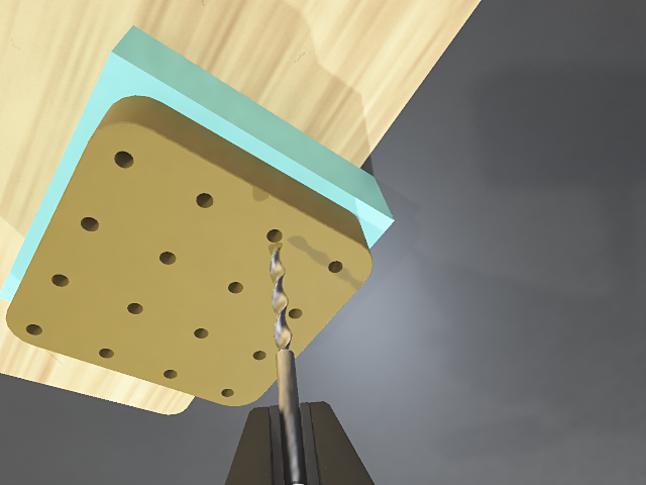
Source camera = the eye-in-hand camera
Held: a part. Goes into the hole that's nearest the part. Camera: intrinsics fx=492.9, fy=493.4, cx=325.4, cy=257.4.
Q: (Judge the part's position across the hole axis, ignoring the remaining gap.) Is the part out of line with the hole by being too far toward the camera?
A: Yes
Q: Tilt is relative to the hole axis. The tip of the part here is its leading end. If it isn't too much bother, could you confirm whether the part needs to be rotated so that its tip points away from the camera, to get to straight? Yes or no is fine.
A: Yes
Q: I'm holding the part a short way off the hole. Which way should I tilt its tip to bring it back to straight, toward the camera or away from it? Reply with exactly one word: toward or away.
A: away
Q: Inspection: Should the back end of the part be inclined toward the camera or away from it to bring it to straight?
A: The back end should be inclined 8° toward the camera.
